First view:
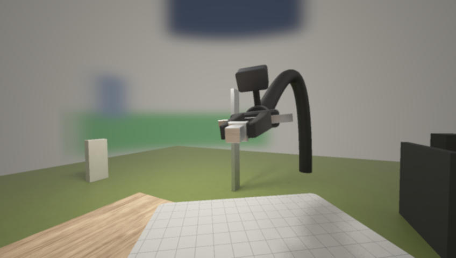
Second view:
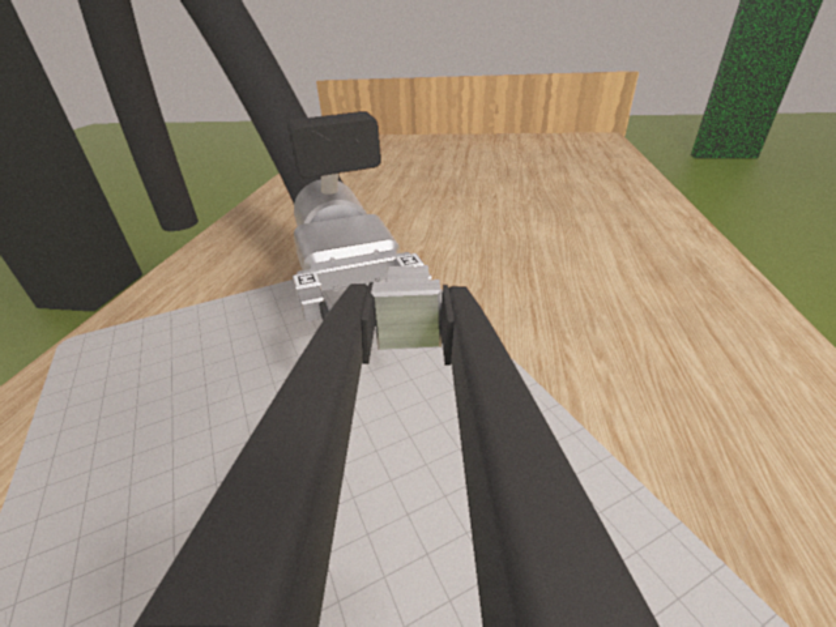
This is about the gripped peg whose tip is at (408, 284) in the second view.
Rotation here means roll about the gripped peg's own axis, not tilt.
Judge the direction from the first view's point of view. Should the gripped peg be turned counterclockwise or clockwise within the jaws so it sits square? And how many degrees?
Counterclockwise, 4°
